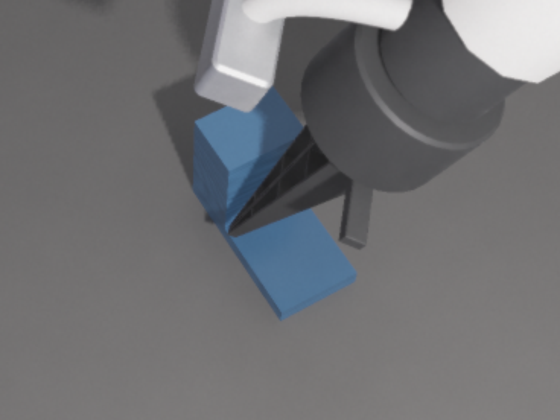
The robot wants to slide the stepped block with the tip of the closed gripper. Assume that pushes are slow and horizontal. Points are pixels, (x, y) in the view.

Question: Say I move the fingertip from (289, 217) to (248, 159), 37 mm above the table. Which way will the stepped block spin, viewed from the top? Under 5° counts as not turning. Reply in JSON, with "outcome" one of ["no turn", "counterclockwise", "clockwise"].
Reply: {"outcome": "no turn"}

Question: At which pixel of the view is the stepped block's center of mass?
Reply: (256, 180)

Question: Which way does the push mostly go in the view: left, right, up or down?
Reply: up
